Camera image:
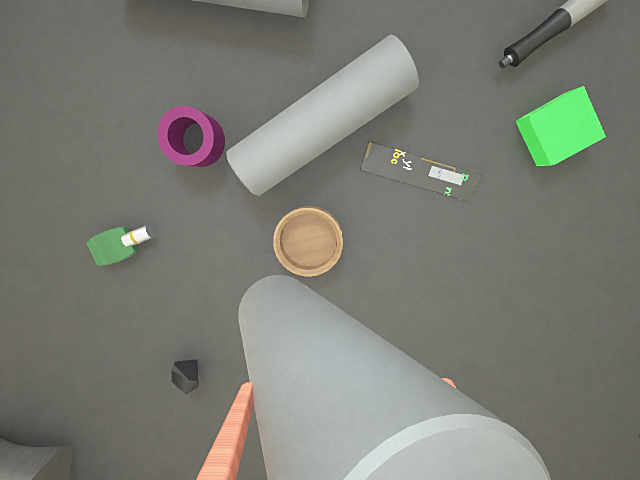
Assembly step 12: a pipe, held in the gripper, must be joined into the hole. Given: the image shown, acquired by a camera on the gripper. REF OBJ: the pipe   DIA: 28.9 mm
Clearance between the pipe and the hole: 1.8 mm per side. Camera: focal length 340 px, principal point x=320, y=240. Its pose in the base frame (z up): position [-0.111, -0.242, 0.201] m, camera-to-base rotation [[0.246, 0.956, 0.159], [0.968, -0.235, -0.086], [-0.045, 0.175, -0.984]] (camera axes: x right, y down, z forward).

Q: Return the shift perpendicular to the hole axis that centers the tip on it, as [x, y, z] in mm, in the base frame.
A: [-12.8, 9.5, 0.0]
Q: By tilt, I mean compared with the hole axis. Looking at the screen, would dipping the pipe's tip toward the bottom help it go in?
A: No
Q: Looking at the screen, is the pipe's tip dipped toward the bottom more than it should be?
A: Yes
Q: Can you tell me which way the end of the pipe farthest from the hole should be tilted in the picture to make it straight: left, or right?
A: Left
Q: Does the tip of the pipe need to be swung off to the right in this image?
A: Yes.
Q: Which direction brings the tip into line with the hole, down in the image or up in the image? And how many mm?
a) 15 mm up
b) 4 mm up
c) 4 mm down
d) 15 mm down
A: a
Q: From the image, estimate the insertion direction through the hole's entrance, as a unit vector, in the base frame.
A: [0.00, 0.00, -1.00]
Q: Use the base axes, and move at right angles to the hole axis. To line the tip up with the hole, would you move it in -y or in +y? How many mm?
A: +y, 10 mm
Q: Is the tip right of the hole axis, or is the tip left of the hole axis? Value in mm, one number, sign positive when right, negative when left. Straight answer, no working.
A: -6
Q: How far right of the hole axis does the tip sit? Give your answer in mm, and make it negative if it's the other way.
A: -6
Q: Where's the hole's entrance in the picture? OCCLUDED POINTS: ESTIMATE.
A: x=307, y=242
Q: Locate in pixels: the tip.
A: x=277, y=312
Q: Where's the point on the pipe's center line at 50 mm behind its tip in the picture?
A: x=310, y=363
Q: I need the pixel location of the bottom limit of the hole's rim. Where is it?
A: x=308, y=270
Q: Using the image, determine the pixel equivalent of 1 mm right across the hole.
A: 1.8
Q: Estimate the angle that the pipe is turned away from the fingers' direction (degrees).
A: 28°
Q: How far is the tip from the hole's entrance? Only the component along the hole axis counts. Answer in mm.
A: Can't tell exactly when looking along the axis: about 50 to 70 mm. A look from the side would settle it.
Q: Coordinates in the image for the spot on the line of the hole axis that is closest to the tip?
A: x=293, y=275
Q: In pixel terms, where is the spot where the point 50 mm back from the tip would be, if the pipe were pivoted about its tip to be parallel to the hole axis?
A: x=241, y=395
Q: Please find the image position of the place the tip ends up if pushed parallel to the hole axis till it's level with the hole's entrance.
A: x=297, y=268
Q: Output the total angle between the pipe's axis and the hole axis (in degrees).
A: 20°
